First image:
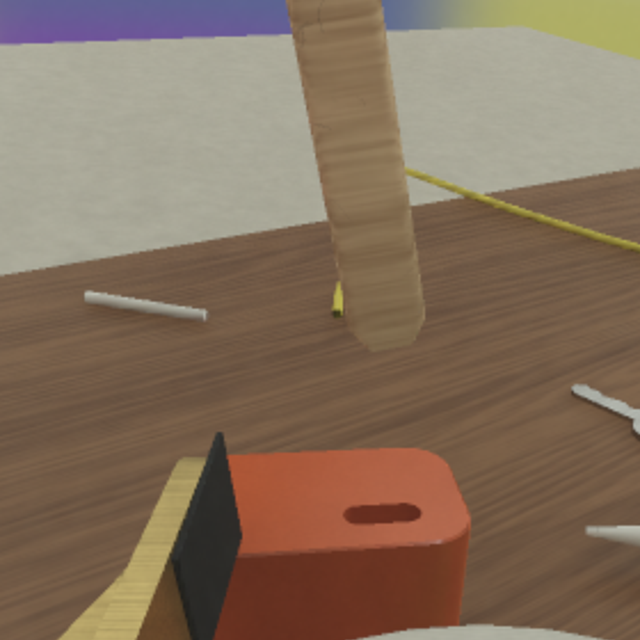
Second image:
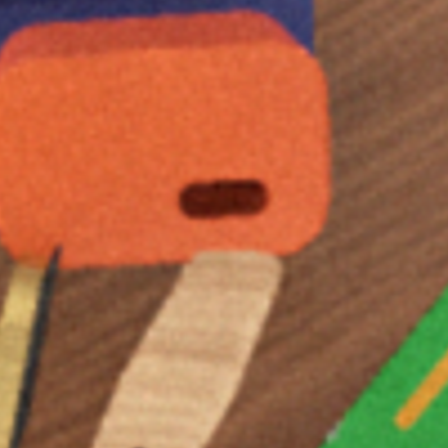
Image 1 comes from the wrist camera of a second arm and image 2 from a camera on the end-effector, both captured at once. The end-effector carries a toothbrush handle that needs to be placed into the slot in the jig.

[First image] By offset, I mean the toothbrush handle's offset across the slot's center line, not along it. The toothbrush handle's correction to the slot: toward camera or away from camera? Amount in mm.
Away from camera, 1.5 mm.
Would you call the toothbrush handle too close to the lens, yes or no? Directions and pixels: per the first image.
Yes
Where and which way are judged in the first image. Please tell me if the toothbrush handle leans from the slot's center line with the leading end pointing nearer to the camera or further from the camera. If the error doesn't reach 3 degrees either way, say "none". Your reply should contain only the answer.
none
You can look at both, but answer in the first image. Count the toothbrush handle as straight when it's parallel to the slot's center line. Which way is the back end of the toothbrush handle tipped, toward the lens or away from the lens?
Toward the lens
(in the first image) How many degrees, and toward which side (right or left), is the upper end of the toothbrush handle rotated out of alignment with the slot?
12° to the left
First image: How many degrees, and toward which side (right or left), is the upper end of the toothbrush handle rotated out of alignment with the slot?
12° to the left
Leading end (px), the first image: (391, 345)
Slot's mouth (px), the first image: (382, 513)
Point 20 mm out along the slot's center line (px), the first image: (388, 413)
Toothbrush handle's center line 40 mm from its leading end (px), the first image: (346, 76)
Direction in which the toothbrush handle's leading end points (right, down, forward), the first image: [0.10, 0.81, 0.58]
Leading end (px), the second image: (239, 259)
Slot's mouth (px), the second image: (223, 199)
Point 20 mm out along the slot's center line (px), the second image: (235, 228)
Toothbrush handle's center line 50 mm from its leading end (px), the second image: (186, 368)
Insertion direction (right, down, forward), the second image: [0.00, -0.36, 0.93]
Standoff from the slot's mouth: 32.9 mm
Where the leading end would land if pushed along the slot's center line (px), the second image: (219, 208)
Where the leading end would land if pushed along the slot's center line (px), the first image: (380, 518)
